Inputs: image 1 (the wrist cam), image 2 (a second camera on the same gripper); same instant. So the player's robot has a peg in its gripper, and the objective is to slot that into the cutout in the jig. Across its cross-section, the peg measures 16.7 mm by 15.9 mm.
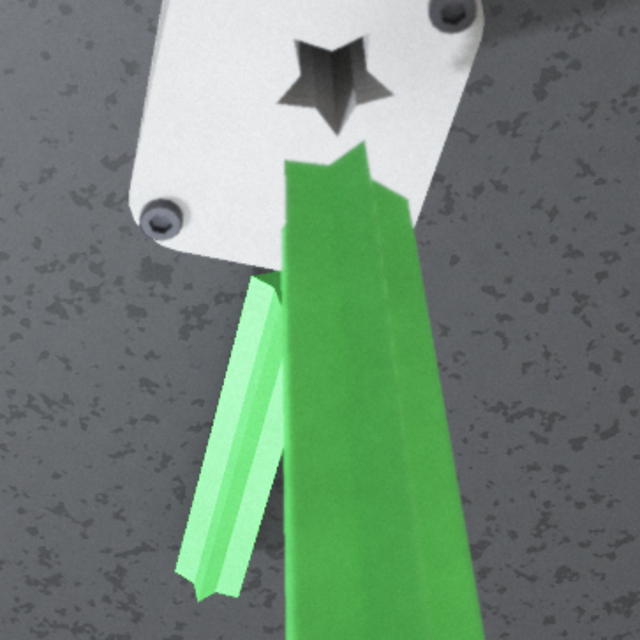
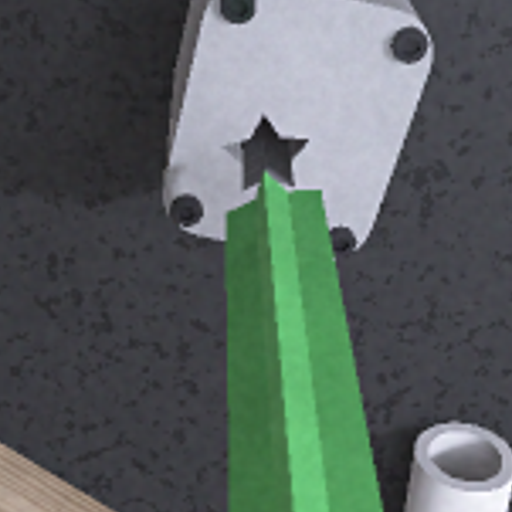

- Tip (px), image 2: [276, 214]
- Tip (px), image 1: [338, 196]
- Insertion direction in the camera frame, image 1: [0.00, -0.55, 0.84]
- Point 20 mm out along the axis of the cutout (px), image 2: [271, 205]
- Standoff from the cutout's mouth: 27.1 mm
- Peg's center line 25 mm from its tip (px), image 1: [349, 314]
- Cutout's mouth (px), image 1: [334, 82]
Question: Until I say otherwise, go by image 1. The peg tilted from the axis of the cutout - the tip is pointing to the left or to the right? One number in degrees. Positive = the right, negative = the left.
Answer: 0
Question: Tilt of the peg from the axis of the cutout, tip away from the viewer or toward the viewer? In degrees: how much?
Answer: 1 degree away
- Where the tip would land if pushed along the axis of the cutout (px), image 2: [268, 147]
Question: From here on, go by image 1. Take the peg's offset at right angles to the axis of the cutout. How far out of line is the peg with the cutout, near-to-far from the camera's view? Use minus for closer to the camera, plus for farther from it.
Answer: +1.9 mm
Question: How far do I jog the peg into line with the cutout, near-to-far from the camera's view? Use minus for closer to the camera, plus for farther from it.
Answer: -1.9 mm
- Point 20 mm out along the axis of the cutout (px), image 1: [340, 154]
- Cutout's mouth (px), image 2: [266, 156]
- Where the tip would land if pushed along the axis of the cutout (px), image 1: [330, 94]
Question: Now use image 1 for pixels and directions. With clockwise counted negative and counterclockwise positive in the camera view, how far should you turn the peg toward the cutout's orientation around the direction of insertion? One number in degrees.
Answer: -11°
